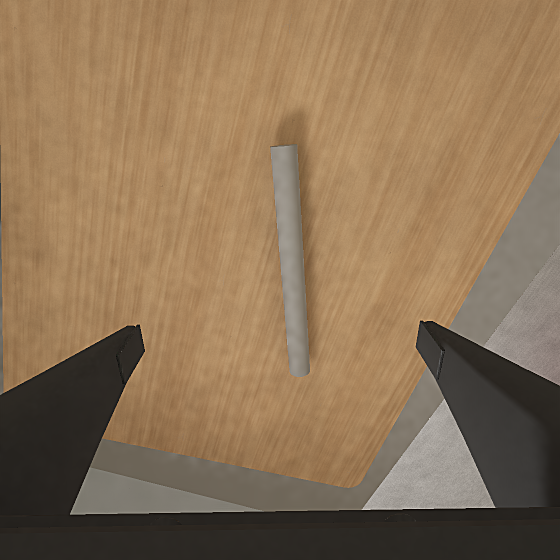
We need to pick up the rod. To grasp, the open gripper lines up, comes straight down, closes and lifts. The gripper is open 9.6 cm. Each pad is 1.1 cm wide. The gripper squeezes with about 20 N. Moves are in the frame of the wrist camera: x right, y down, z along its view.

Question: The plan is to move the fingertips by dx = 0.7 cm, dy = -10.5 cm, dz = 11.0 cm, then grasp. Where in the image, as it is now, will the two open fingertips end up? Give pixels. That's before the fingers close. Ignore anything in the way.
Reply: (217, 151) and (363, 149)

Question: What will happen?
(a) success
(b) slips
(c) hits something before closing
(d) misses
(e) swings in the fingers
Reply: a

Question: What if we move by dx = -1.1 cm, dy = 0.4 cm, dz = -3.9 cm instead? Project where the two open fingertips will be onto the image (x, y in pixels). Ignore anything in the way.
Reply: (31, 383) and (434, 377)

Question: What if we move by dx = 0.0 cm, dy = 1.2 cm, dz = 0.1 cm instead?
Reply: (143, 370) and (416, 366)
